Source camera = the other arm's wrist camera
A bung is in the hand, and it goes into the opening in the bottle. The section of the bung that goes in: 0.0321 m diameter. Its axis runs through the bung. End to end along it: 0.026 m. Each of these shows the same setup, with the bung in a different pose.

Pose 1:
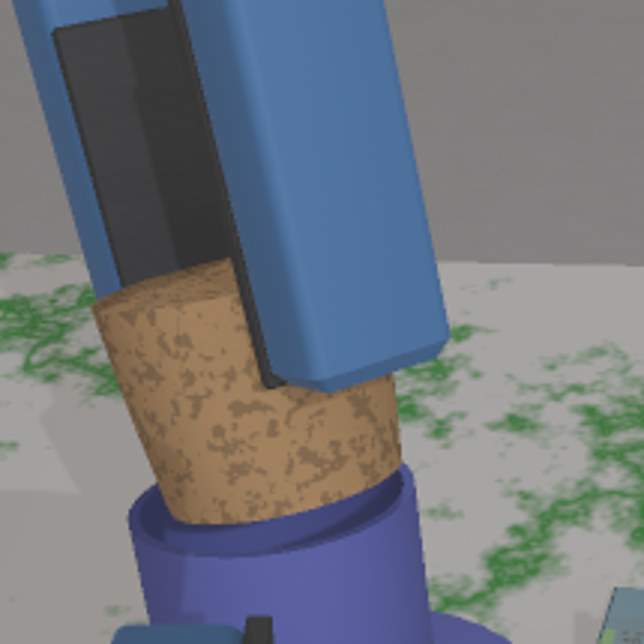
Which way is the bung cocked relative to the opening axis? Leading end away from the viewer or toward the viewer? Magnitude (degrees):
toward, 6.7 degrees

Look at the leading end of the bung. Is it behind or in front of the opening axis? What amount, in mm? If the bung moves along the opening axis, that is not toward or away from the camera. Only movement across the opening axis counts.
in front, 1.8 mm

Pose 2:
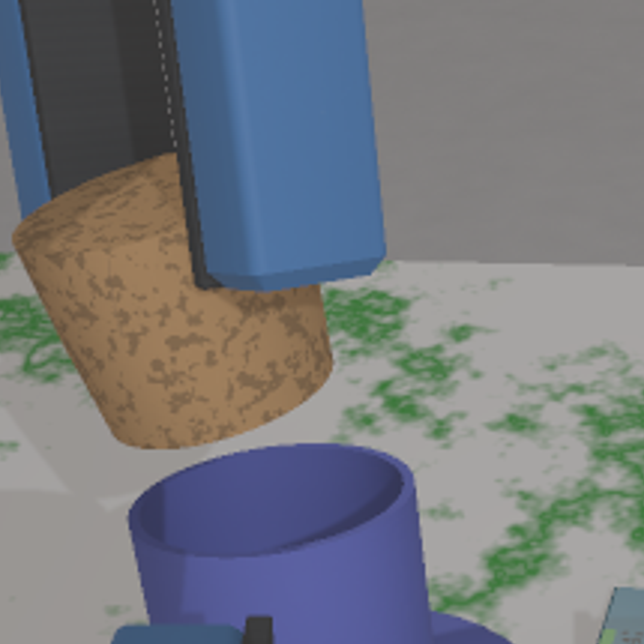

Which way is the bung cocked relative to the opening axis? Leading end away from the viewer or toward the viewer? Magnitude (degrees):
away, 4.1 degrees

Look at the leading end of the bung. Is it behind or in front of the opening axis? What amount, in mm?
behind, 8.8 mm

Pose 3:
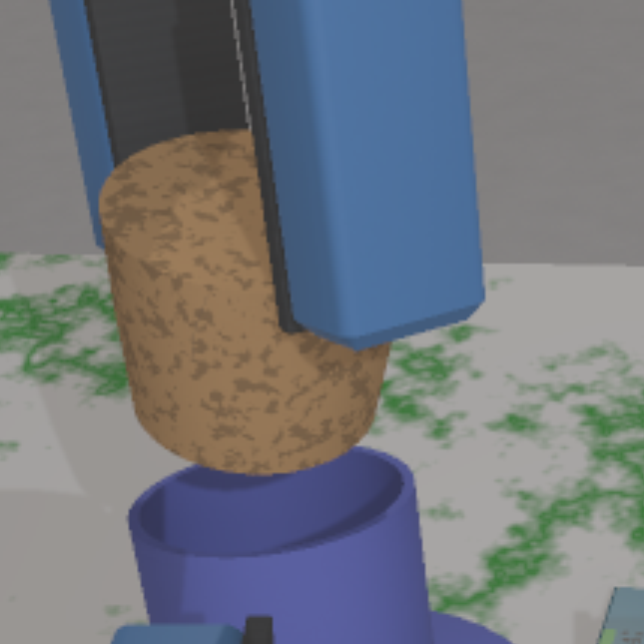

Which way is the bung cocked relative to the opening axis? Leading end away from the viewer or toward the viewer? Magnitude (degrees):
away, 18.8 degrees

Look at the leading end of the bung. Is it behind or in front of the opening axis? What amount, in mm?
0.0 mm

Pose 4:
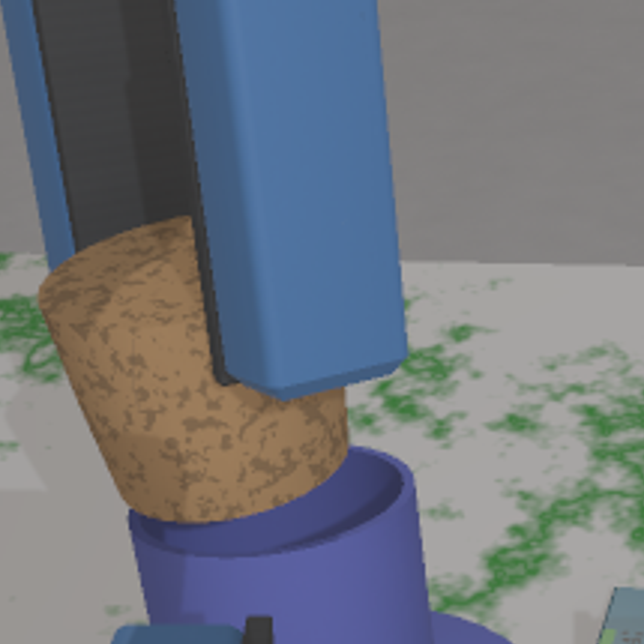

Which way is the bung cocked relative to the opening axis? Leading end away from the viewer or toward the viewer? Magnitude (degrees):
away, 6.7 degrees

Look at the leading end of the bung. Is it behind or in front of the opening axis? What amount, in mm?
behind, 2.9 mm

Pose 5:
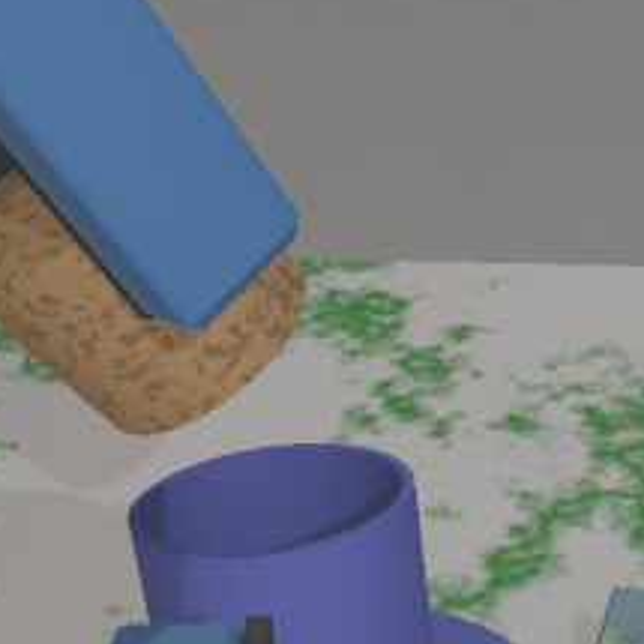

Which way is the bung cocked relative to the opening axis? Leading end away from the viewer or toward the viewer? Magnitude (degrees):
away, 13.0 degrees

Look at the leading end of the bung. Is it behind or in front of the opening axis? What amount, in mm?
behind, 5.8 mm
